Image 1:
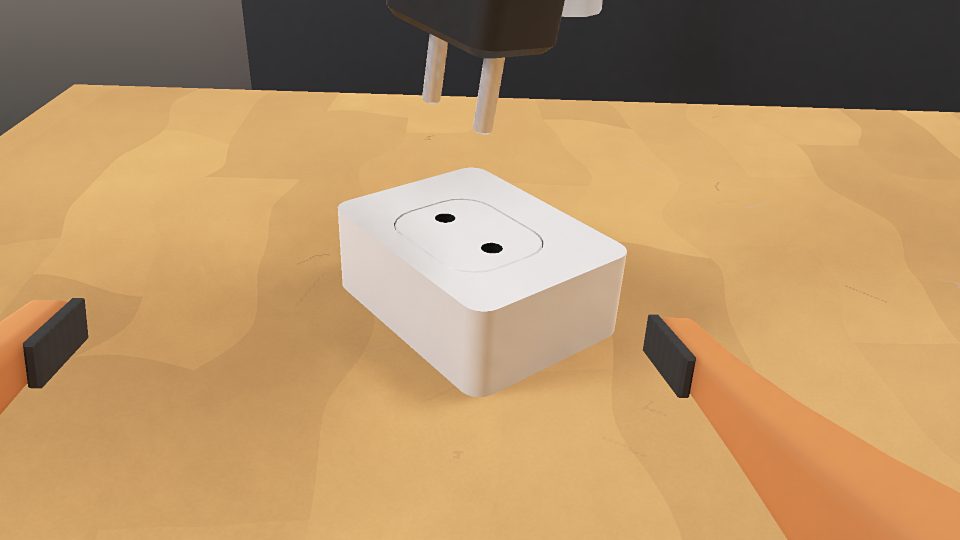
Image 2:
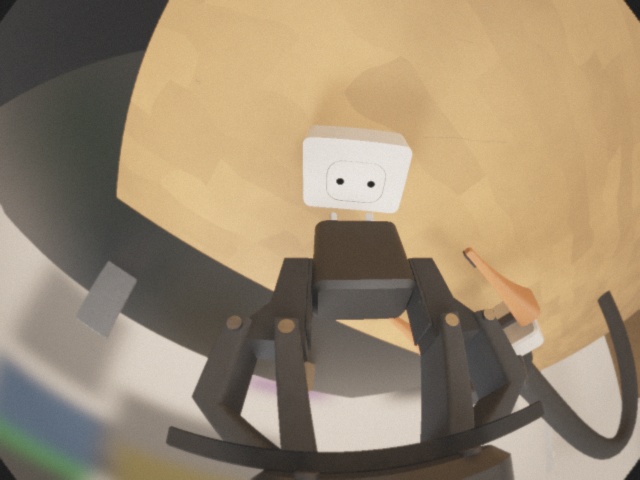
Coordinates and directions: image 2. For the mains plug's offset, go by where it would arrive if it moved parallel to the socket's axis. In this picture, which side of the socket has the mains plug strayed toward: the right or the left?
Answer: It has strayed toward the left.

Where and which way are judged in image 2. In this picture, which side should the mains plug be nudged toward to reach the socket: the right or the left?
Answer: It should be nudged toward the right.

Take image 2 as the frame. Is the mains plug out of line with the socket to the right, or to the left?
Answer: left

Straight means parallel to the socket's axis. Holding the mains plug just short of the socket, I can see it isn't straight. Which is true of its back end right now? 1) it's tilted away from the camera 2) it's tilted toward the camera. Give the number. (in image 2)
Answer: 2

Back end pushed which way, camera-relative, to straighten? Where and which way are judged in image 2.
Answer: Away from the camera.

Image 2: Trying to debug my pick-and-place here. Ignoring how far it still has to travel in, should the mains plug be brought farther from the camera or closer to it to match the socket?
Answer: Closer

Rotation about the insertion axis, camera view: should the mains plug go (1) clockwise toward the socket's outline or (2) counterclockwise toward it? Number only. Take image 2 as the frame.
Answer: 1

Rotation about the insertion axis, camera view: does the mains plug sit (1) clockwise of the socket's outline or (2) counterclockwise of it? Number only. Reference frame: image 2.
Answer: 2

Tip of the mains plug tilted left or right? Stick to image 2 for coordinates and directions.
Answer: Left

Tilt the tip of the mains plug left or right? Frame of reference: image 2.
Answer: Right
